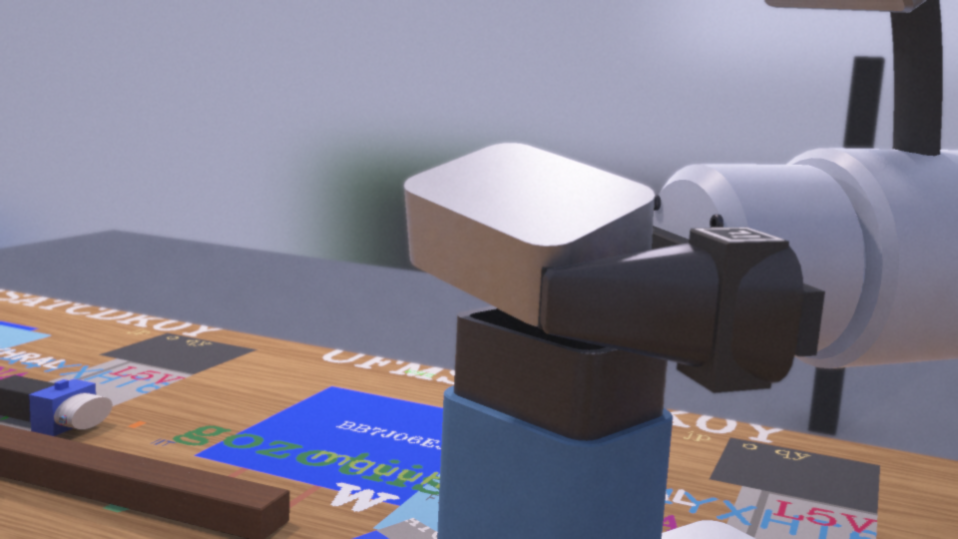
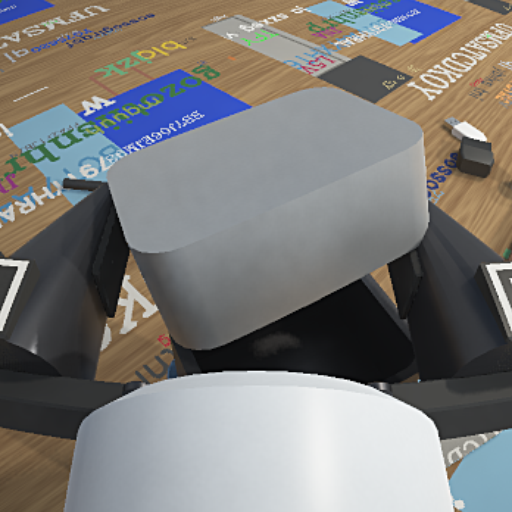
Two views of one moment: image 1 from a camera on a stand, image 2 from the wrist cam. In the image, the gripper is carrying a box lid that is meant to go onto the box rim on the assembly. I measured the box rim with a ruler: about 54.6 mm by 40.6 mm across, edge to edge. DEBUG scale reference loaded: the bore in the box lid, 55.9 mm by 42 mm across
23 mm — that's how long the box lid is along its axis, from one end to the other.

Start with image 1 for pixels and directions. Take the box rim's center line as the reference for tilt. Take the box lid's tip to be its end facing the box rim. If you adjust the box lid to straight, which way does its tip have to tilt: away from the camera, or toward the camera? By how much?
Toward the camera, 18 degrees

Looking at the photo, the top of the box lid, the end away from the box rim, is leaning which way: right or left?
left

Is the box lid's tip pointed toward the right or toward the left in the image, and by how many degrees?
Toward the right, 3°

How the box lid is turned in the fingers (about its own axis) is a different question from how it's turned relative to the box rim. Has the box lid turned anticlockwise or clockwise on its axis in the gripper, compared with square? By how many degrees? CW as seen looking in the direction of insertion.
23° anticlockwise

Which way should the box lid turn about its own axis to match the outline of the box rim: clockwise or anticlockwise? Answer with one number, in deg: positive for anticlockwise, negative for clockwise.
1

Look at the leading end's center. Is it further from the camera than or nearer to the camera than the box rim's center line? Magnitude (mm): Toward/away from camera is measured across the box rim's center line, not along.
11.6 mm nearer

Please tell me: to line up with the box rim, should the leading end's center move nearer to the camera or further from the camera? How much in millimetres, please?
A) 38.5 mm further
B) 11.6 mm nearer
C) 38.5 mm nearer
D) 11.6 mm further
D

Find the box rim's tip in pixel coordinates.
[561, 323]

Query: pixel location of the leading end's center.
[527, 264]

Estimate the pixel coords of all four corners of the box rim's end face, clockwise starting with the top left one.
[448, 313], [538, 297], [678, 333], [590, 356]

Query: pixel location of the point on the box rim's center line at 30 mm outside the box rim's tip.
[568, 223]

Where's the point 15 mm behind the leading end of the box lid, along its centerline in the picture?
[526, 216]

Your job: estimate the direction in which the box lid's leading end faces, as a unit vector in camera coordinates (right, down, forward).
[0.04, 0.88, 0.48]

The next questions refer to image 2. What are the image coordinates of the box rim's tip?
[300, 342]

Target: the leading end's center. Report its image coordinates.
[276, 241]

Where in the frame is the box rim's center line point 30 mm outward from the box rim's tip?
[314, 259]

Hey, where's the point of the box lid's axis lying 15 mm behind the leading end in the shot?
[261, 185]

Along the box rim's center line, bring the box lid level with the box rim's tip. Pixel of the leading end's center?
[272, 293]

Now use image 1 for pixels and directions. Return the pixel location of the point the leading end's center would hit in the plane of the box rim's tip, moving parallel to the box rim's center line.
[523, 331]

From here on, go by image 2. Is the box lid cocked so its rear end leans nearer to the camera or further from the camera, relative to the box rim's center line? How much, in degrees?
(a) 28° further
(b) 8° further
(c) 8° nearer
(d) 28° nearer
b
